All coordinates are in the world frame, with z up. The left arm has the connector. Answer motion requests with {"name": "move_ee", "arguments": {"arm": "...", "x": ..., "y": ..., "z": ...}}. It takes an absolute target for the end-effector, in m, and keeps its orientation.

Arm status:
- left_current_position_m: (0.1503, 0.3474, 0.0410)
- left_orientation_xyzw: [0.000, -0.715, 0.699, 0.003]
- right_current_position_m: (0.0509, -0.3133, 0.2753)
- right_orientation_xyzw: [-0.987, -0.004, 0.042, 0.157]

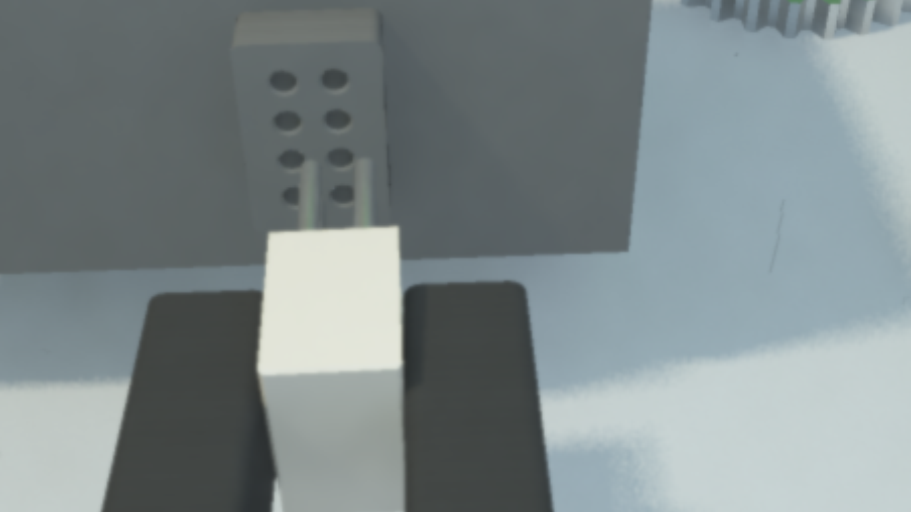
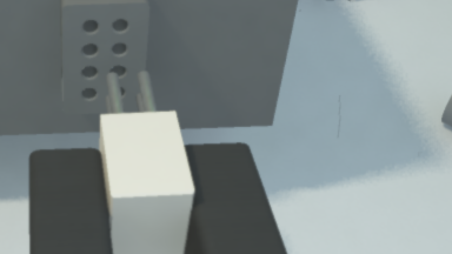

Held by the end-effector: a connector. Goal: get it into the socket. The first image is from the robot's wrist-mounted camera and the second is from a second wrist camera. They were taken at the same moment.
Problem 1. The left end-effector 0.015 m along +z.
{"name": "move_ee", "arguments": {"arm": "left", "x": 0.1503, "y": 0.3474, "z": 0.0560}}
